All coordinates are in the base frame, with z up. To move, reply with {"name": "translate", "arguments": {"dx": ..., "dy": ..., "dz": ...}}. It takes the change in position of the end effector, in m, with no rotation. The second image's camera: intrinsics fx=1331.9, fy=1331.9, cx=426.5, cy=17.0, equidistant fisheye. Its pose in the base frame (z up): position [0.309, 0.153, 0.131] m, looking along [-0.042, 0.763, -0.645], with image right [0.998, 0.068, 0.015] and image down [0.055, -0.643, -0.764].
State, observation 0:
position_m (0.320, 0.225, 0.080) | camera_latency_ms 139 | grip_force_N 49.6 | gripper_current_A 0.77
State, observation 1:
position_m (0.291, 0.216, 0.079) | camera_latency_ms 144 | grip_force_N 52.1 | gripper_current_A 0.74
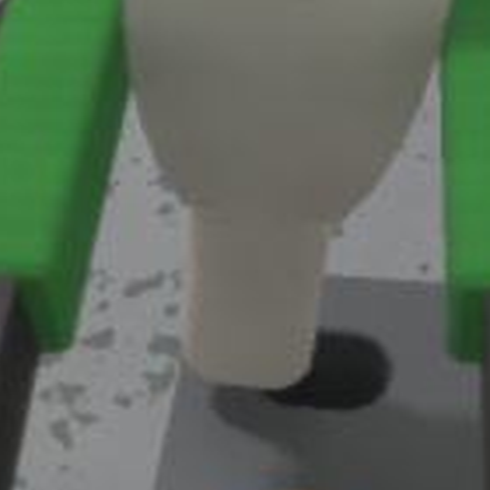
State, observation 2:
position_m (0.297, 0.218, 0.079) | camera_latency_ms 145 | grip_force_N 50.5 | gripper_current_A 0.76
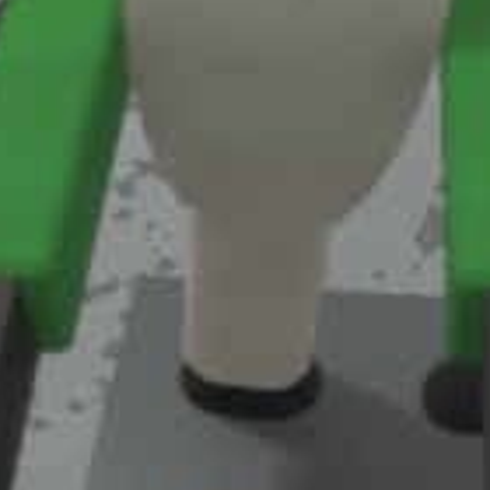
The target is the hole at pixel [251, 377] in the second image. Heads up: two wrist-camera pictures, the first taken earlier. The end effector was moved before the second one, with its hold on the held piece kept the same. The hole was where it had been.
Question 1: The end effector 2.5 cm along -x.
{"name": "translate", "arguments": {"dx": -0.025, "dy": 0.000, "dz": 0.000}}
